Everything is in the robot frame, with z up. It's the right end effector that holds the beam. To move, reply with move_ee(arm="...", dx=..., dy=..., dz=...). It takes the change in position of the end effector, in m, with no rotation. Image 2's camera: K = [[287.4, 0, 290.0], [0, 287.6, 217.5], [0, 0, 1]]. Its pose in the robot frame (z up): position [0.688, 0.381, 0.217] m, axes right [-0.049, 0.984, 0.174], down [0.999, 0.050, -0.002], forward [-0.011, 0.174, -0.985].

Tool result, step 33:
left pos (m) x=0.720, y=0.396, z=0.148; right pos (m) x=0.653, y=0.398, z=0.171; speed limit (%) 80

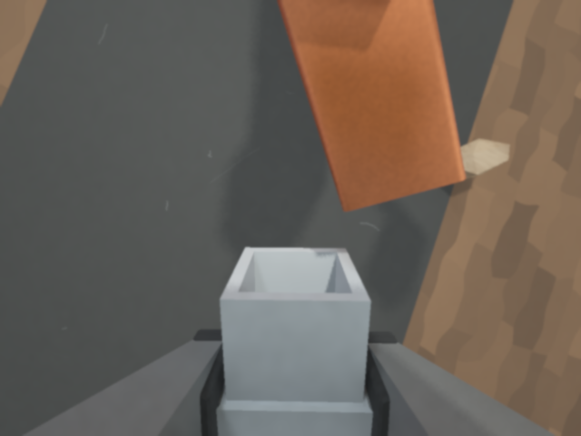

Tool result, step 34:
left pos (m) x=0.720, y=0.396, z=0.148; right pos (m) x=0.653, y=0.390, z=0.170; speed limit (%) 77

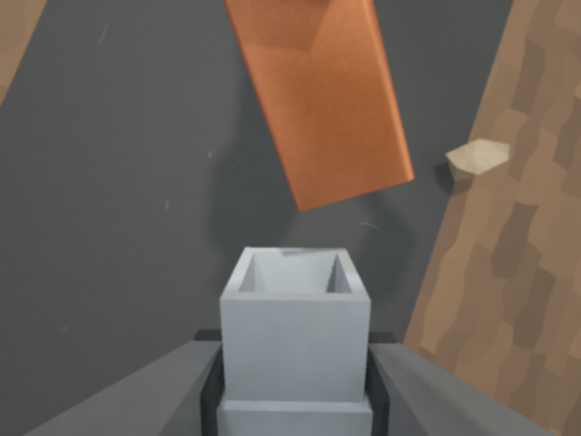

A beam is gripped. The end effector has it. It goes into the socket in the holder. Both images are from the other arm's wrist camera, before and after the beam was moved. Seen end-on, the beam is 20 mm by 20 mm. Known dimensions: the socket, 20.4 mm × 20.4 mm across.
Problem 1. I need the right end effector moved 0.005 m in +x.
move_ee(arm="right", dx=0.005, dy=0.000, dz=0.000)
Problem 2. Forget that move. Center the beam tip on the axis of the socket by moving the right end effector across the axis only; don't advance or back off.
move_ee(arm="right", dx=0.001, dy=-0.011, dz=-0.002)
